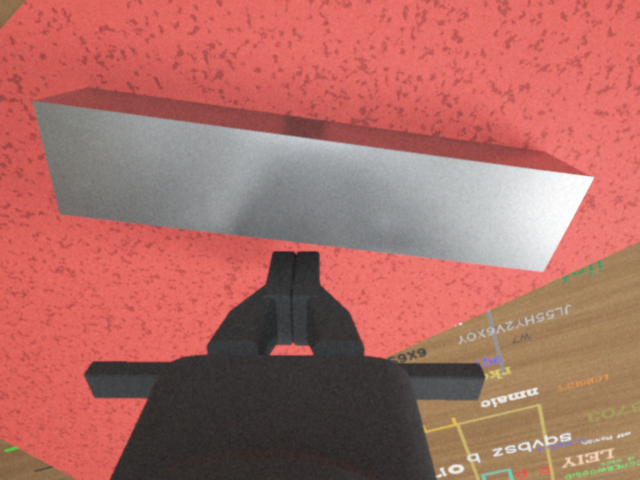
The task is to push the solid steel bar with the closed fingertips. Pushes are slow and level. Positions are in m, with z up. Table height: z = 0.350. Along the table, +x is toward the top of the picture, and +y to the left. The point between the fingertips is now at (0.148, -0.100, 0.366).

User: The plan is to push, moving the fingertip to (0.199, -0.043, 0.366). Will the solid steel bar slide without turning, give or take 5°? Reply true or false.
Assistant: false

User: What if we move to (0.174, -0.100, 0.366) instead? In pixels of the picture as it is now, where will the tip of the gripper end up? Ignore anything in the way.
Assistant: (294, 219)

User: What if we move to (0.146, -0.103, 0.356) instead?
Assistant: (302, 264)

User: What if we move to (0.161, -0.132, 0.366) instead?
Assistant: (370, 247)
